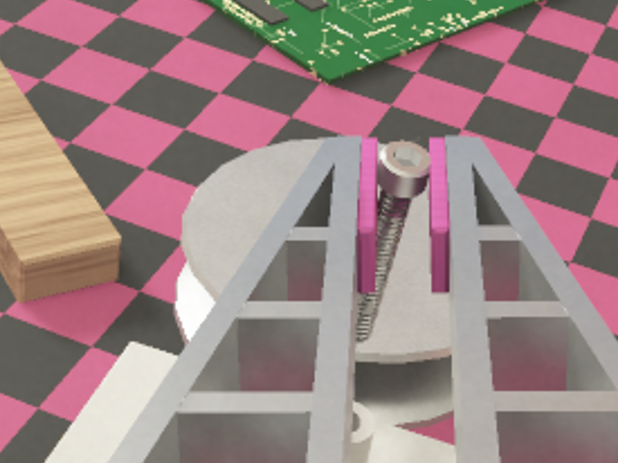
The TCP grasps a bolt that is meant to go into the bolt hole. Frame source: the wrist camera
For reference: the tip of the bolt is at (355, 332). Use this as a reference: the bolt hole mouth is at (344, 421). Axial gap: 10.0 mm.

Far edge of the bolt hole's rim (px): (346, 409)
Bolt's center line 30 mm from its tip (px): (406, 161)
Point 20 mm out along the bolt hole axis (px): (367, 299)
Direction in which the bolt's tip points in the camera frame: [-0.22, 0.77, 0.60]
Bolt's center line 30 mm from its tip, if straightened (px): (391, 138)
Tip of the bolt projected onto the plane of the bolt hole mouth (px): (345, 391)

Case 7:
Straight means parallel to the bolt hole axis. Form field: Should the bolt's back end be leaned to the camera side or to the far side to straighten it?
The back end should be leaned 7° to the far side.

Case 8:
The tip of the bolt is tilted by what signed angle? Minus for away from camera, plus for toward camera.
-7°

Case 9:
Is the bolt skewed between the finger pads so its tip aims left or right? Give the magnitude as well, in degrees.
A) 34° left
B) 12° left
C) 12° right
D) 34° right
B

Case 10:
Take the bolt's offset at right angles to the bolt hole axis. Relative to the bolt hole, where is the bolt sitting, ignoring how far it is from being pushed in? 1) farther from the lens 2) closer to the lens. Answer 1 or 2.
1

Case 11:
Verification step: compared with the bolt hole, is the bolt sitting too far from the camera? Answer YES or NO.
YES

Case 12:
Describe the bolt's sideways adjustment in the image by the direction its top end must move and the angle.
Left, 4°

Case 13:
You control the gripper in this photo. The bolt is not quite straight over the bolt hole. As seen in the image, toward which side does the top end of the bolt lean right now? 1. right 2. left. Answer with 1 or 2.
1
